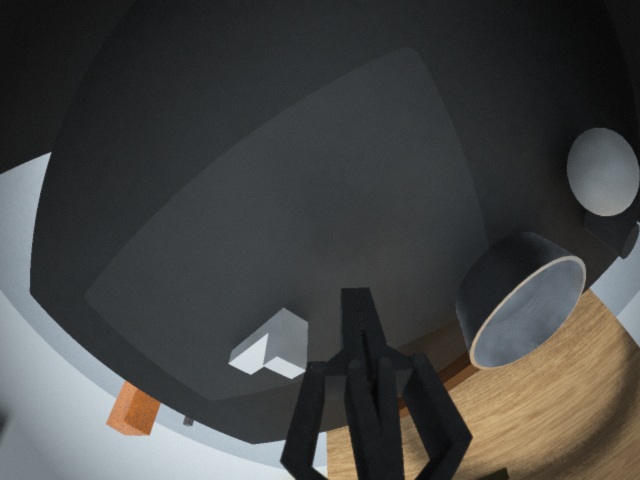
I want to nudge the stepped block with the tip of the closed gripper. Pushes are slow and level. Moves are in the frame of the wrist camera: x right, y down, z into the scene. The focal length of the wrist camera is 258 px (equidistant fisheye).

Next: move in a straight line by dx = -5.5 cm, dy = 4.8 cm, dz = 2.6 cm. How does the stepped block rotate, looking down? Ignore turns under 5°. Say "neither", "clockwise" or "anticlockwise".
anticlockwise

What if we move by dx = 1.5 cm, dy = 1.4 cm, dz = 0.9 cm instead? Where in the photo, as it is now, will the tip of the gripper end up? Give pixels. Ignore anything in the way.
(374, 320)

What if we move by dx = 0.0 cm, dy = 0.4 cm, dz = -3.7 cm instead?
(364, 331)

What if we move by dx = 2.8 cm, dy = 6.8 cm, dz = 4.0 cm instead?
(379, 370)
